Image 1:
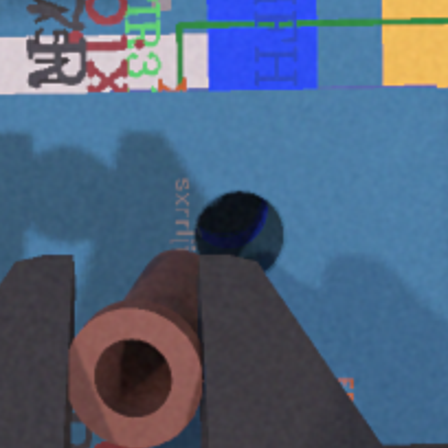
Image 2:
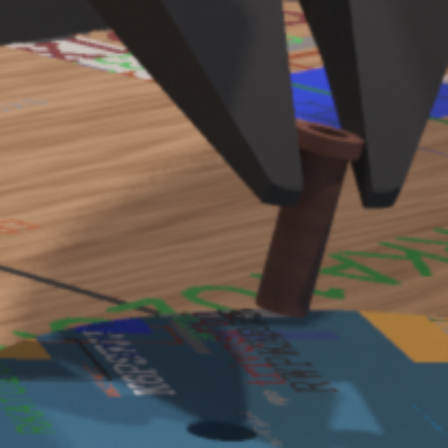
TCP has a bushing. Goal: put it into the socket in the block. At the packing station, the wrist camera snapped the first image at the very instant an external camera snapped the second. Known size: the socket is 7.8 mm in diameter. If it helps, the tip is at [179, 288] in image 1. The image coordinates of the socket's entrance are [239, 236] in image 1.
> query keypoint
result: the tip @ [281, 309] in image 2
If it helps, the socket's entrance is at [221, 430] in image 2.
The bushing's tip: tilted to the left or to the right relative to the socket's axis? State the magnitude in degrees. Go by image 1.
right, 10°

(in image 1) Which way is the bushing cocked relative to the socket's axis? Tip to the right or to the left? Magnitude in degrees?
right, 10°

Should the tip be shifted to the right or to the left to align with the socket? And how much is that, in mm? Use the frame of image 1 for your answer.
right, 5.8 mm

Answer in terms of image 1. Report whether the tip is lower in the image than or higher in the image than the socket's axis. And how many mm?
lower, 1.1 mm

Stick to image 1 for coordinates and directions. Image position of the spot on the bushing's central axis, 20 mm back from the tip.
[134, 374]

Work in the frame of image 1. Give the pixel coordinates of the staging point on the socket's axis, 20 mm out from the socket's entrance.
[265, 295]

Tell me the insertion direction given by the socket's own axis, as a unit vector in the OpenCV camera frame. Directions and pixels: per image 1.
[0.00, -0.01, 1.00]

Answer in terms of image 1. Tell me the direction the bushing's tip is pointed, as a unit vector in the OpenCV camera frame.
[0.17, -0.01, 0.99]

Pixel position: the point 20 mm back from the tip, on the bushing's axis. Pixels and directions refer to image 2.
[326, 137]

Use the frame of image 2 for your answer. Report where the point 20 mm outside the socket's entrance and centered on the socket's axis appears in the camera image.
[238, 256]

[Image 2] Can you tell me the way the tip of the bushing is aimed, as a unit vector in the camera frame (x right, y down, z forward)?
[-0.25, 0.96, 0.16]

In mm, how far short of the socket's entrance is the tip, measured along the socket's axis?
13.8 mm

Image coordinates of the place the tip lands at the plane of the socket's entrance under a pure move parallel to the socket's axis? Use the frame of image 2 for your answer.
[269, 427]

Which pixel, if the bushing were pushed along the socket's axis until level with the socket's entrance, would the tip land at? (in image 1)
[173, 249]

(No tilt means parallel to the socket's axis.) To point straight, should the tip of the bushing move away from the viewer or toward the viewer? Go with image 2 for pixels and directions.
away

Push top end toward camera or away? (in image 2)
toward
